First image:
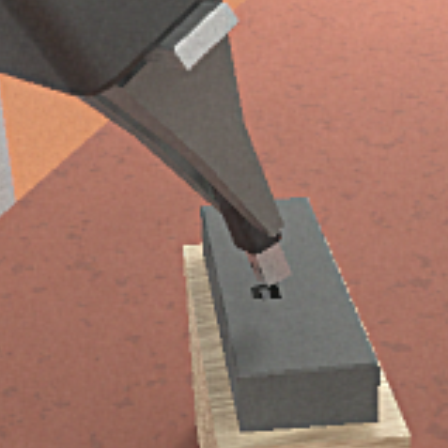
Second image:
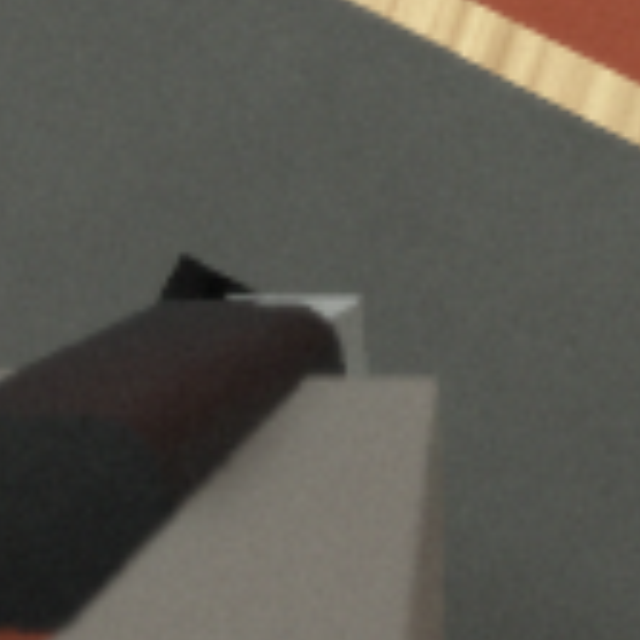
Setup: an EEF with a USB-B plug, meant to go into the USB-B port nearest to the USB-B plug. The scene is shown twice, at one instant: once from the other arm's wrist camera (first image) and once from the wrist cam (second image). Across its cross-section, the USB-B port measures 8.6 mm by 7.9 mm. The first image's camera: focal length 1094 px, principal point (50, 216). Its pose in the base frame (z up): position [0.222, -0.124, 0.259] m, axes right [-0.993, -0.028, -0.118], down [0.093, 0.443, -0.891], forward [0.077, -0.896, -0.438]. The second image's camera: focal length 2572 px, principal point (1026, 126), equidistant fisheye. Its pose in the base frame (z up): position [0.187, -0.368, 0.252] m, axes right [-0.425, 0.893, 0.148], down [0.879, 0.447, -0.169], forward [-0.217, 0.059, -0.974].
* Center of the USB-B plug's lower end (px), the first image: (273, 277)
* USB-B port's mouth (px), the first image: (265, 291)
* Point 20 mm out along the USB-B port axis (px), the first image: (263, 230)
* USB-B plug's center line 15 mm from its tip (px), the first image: (255, 232)
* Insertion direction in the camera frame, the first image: [0.12, 0.89, 0.44]
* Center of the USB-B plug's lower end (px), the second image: (299, 359)
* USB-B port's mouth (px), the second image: (212, 341)
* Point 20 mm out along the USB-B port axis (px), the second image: (152, 308)
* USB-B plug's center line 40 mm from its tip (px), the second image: (50, 522)
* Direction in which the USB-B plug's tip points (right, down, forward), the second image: [0.00, -0.09, 1.00]
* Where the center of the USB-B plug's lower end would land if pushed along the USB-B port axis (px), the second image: (317, 370)
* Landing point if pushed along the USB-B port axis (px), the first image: (274, 303)
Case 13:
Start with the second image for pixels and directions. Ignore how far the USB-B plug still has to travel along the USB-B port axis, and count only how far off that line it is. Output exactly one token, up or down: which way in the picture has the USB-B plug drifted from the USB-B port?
down
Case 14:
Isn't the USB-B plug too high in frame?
No
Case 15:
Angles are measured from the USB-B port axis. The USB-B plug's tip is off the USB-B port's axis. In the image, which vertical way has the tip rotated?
Up
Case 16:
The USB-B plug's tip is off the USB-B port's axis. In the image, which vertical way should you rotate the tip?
Down
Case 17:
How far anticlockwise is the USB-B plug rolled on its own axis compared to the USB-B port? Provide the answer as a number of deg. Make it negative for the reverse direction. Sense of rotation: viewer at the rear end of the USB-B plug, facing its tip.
26.6
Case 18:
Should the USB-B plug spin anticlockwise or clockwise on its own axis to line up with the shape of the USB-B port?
Clockwise
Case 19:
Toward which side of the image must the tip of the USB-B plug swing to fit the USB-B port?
Left
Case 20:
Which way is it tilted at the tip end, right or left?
right
